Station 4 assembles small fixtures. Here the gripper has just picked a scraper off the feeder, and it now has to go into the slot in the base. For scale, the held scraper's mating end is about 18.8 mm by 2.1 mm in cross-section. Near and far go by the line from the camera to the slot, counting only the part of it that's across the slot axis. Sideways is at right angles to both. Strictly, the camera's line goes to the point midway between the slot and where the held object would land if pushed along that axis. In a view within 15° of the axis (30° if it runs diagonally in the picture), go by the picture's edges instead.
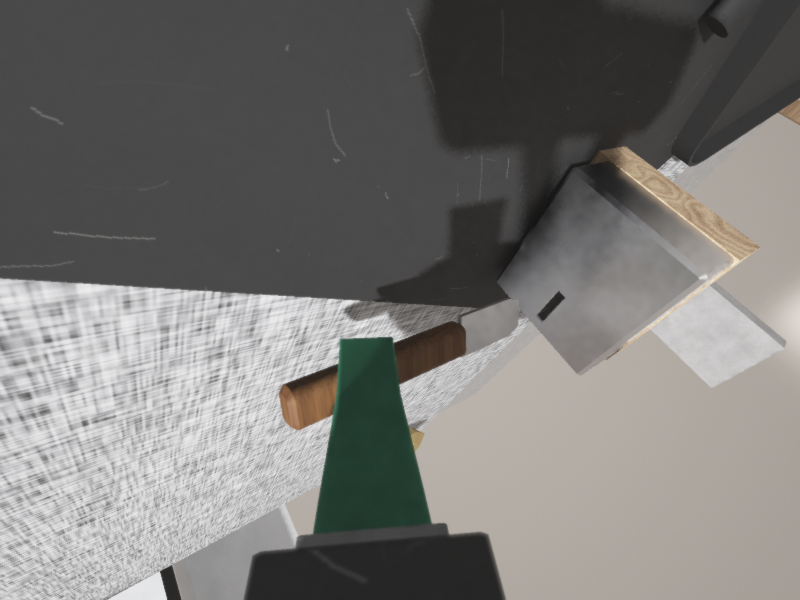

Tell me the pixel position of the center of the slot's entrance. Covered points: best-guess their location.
(549, 306)
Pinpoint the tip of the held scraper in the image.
(517, 312)
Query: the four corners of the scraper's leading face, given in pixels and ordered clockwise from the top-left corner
(517, 299), (519, 300), (518, 325), (516, 325)
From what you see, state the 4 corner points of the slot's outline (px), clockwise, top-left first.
(557, 291), (564, 297), (541, 321), (536, 315)
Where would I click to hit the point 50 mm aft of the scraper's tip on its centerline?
(442, 344)
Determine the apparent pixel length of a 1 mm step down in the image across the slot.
1.9
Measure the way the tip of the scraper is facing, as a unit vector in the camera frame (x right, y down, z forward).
[0.79, -0.24, 0.56]
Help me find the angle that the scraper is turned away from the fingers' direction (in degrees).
58°
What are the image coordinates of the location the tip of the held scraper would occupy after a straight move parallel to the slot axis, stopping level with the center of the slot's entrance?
(553, 296)
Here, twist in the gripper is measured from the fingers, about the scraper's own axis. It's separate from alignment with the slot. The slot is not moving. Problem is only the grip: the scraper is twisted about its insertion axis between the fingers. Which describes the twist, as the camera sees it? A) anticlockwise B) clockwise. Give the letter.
A
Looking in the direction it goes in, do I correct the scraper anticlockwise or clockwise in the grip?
clockwise
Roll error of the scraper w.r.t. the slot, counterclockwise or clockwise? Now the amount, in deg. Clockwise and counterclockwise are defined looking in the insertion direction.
counterclockwise, 37°
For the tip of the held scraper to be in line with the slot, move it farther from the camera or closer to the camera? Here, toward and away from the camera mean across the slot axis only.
farther
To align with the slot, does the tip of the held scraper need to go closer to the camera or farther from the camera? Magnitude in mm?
farther, 5.6 mm
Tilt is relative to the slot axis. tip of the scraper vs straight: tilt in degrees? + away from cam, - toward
+4°
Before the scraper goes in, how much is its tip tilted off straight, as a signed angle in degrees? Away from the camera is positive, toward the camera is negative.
+4°
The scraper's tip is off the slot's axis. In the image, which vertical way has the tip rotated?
Down
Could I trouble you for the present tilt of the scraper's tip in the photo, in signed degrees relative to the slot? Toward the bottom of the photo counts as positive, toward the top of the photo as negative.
+2°
